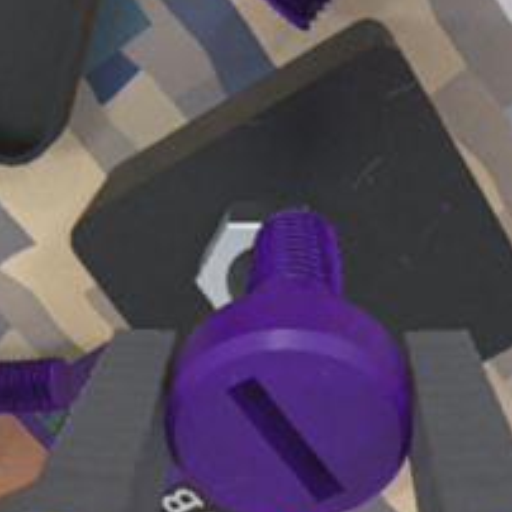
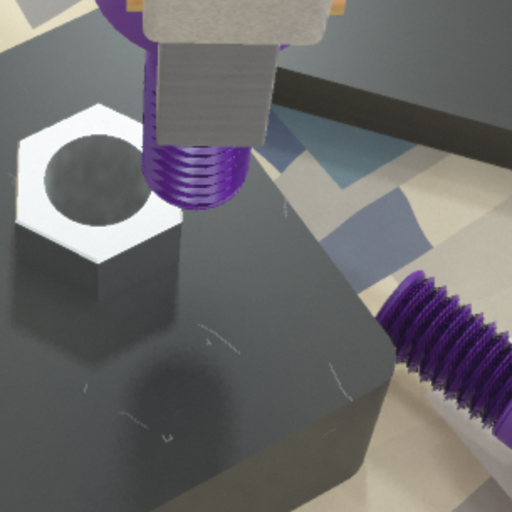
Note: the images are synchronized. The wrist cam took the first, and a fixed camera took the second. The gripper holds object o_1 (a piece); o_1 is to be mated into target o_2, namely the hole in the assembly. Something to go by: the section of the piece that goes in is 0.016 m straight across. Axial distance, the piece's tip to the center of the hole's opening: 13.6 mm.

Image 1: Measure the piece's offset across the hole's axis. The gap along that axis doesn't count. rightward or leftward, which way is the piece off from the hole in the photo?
rightward
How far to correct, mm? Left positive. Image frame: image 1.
4.9 mm
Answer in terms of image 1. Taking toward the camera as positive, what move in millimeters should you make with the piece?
-14.8 mm
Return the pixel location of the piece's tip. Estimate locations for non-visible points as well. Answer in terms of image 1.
(295, 246)
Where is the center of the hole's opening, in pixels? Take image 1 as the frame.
(267, 282)
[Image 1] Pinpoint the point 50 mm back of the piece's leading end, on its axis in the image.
(289, 409)
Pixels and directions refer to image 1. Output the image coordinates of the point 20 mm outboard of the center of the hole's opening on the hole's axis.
(261, 331)
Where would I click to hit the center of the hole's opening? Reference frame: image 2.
(98, 179)
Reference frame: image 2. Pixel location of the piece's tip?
(194, 167)
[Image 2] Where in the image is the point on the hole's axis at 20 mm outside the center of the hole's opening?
(97, 105)
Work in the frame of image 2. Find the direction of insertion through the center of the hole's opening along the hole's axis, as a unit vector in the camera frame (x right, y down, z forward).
[0.01, 0.51, 0.86]
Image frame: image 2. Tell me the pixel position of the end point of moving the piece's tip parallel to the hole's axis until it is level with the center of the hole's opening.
(190, 215)
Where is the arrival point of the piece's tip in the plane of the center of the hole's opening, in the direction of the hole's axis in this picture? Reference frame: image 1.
(296, 218)
